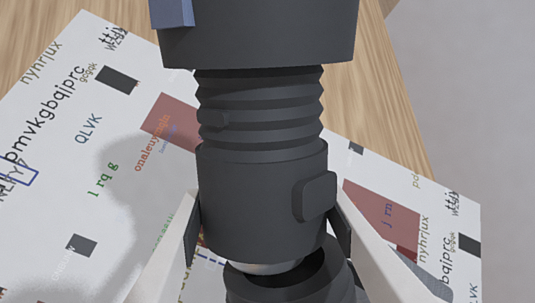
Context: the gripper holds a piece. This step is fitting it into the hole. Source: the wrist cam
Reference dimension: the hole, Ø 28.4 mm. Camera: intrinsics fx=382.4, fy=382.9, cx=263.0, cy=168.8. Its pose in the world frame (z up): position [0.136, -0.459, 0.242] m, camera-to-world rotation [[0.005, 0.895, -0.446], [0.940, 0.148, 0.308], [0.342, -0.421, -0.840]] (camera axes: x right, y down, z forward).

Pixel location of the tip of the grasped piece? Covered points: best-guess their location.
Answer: [265, 252]
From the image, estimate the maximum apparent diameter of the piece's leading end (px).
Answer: 78
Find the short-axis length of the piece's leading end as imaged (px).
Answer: 40
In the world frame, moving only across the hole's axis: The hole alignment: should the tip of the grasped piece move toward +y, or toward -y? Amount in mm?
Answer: 4.3 mm +y
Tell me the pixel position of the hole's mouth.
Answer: [282, 259]
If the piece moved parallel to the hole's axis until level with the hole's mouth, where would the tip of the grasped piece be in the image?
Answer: [267, 259]
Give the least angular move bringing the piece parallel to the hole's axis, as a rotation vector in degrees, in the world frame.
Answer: [7, 2, 8]
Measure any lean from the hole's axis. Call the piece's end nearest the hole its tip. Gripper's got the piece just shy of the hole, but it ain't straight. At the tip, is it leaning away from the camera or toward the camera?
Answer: Toward
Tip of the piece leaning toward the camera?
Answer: Yes
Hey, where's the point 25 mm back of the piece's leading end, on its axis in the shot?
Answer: [263, 184]
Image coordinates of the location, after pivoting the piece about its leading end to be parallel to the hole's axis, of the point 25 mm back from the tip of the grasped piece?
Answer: [250, 187]
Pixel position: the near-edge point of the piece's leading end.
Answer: [270, 274]
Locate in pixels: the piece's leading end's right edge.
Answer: [303, 249]
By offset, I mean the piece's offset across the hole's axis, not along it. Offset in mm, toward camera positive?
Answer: -2.3 mm
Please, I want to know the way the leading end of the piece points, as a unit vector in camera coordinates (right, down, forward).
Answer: [0.04, 0.95, 0.31]
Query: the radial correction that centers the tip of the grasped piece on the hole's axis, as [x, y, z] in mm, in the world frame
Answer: [0.6, 4.3, 3.7]
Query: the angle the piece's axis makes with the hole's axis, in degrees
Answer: 10
